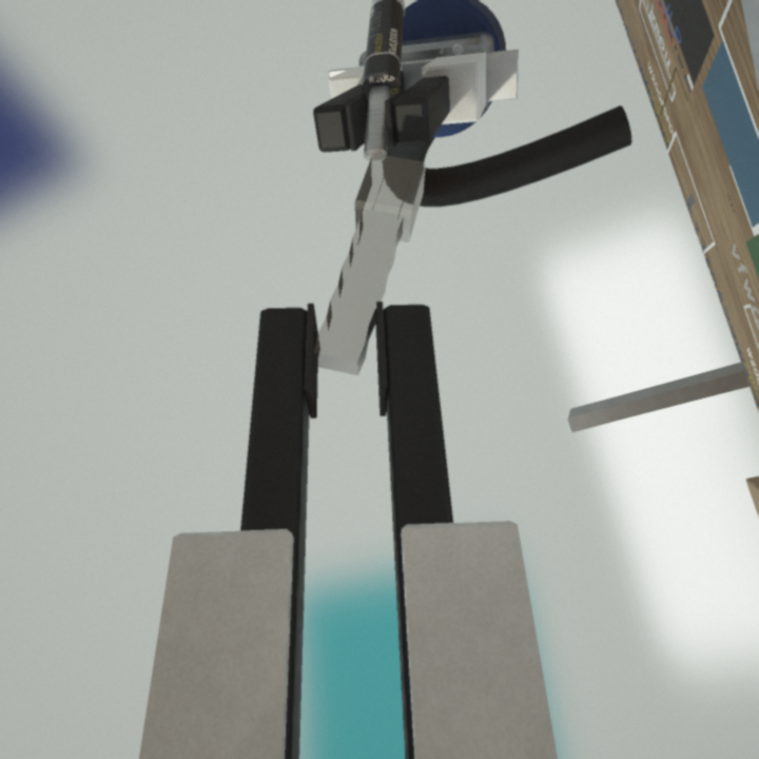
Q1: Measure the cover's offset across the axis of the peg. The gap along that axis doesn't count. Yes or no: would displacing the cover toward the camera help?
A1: No

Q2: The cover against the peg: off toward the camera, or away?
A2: toward the camera

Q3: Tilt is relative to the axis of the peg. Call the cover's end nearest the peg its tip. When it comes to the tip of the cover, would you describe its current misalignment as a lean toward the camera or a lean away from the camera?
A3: Toward

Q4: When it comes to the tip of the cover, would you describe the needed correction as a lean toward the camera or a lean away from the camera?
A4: Away

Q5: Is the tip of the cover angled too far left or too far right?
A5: Too far right

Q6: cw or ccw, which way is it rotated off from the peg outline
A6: cw

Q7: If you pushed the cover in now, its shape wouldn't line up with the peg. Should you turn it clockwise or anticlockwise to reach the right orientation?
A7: Turn it anticlockwise.

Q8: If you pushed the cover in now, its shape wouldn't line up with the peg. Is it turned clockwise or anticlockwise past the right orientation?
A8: It's turned clockwise past it.

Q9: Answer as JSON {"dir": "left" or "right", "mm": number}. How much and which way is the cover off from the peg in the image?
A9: {"dir": "right", "mm": 7}

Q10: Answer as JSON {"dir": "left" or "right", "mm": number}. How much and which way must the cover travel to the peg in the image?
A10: {"dir": "left", "mm": 7}
